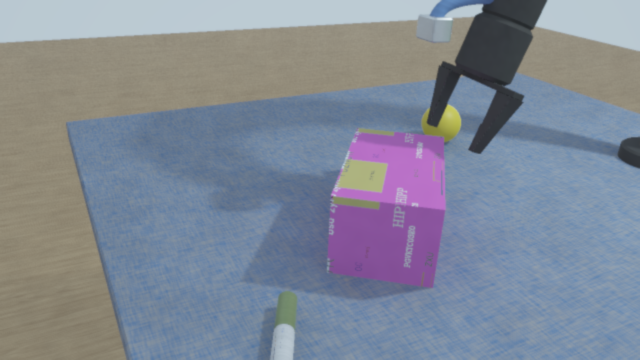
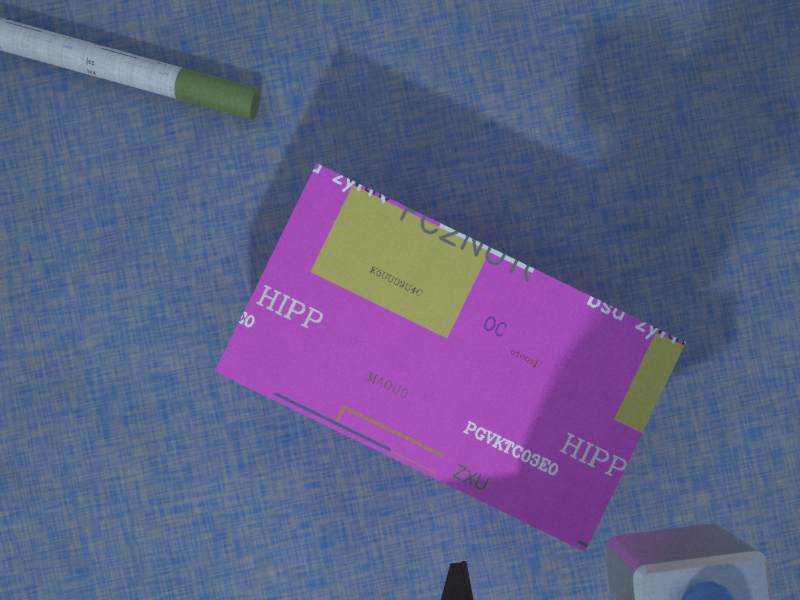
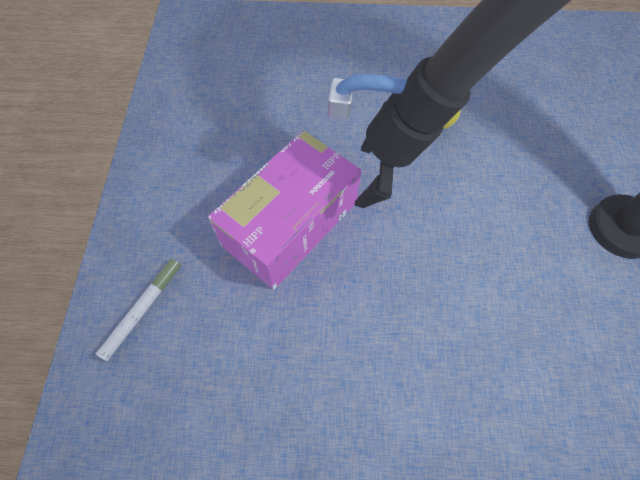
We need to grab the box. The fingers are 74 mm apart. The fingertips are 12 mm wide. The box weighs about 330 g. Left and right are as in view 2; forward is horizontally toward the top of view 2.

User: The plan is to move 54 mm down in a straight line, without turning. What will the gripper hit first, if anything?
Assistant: Nothing
